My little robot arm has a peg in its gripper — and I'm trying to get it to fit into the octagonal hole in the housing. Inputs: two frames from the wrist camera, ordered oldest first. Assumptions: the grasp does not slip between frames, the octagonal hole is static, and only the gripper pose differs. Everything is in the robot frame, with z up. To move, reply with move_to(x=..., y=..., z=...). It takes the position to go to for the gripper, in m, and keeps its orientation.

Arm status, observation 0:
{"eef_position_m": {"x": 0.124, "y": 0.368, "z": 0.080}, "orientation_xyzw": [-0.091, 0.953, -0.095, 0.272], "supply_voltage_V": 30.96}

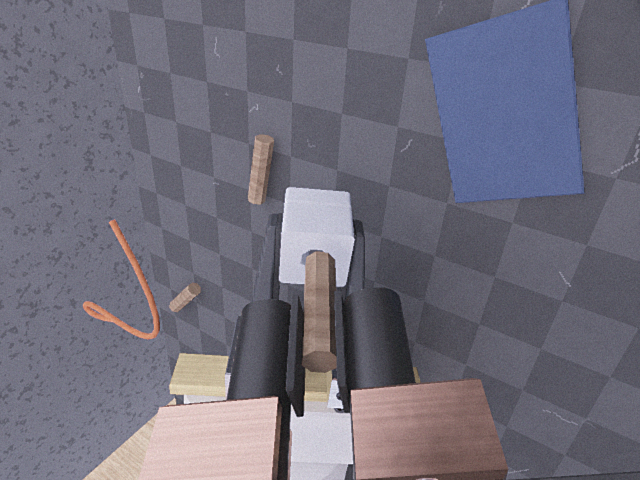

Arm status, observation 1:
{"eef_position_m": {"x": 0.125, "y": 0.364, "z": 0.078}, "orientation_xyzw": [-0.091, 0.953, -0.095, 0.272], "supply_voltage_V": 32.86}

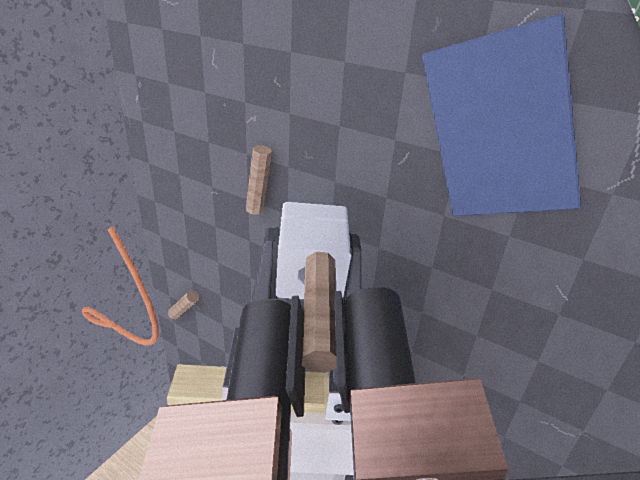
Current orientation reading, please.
[-0.091, 0.953, -0.095, 0.272]

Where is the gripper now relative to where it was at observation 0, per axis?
{"x": 0.001, "y": -0.004, "z": -0.002}
